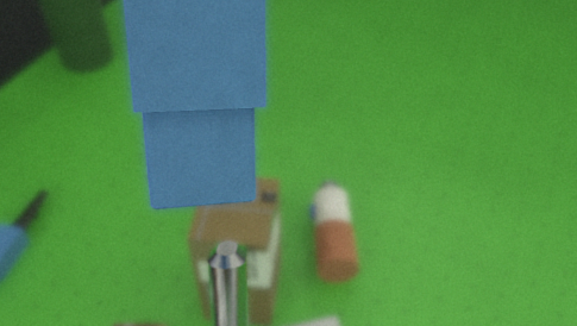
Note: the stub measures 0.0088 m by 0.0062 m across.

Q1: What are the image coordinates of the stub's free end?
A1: (227, 247)
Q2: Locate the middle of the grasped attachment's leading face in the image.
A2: (198, 187)
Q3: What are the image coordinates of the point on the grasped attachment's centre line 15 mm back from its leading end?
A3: (192, 77)
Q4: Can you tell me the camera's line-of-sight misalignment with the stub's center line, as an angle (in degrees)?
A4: 65°
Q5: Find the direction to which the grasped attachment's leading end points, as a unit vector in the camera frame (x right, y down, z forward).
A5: [0.00, 0.94, 0.34]
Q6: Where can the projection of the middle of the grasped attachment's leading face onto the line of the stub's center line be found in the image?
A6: (223, 171)
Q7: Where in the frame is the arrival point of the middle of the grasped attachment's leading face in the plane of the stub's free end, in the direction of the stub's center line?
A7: (203, 270)
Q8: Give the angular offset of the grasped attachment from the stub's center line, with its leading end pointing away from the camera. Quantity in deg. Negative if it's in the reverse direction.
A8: -1
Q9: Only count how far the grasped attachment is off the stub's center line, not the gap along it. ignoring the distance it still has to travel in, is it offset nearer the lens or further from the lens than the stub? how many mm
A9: nearer the lens, 7.5 mm
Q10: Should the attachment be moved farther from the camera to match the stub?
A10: Yes
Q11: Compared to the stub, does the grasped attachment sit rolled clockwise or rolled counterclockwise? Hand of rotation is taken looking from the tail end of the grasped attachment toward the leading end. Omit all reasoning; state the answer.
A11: Counterclockwise
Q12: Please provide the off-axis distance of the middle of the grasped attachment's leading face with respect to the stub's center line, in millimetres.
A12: 8.4 mm
